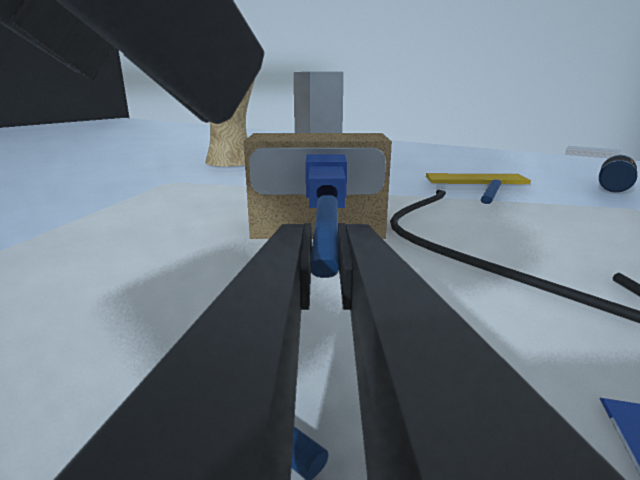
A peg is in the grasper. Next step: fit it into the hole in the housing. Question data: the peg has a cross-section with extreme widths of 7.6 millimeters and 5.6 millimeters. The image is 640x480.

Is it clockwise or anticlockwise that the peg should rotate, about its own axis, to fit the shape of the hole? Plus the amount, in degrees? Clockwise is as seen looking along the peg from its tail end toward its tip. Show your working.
Across its tip, its midline runs from (317,202) to (337,202)
Matched to the hole, that would run from (317,202) to (337,202)
So it's rolled about 0°
Answer: 0°
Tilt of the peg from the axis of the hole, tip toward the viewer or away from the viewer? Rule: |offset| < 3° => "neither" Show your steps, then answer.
If it were straight, the peg would be seen about 16° from end-on
It's seen about 17° from end-on
Its tail end leans 17 - 16 = 1° away from the viewer, so its tip points toward the viewer
Answer: neither
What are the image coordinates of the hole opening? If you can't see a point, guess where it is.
(327,193)
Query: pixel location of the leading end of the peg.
(327,202)
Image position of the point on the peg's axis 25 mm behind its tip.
(326,224)
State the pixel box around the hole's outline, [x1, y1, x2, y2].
[316, 185, 337, 201]
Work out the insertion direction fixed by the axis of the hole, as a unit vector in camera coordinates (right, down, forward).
[0.00, -0.36, 0.93]
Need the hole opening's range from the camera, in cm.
16.9 cm
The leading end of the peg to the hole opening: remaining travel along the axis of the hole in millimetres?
Can't tell exactly when looking along the axis: probably 0 to 17 mm. A look from the side would settle it.
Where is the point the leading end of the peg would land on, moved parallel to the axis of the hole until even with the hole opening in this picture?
(327,195)
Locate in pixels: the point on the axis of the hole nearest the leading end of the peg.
(327,199)
